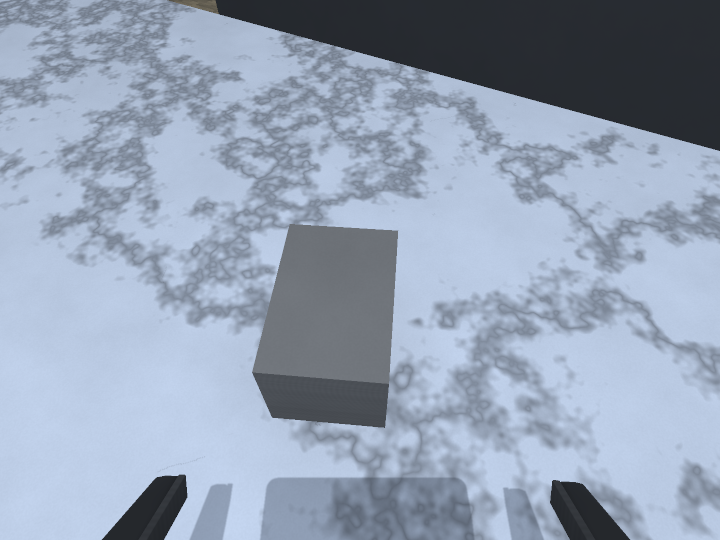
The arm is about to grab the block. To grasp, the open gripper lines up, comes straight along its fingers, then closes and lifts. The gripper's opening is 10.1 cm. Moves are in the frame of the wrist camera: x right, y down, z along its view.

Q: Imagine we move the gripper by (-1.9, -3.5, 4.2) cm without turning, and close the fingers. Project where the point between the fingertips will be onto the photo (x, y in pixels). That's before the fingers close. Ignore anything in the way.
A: (314, 340)

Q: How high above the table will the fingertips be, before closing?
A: 4.2 cm

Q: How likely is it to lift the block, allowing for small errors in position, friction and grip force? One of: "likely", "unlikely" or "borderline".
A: likely
